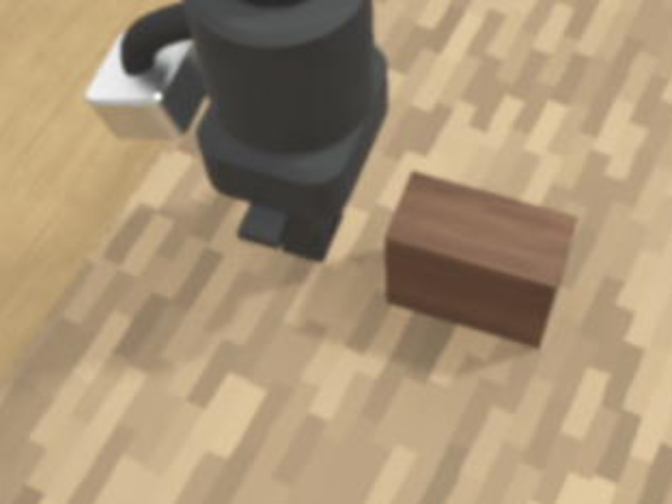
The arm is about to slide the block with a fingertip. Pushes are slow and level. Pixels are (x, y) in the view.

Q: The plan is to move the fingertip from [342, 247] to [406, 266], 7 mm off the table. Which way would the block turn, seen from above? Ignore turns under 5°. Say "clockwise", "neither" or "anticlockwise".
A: neither
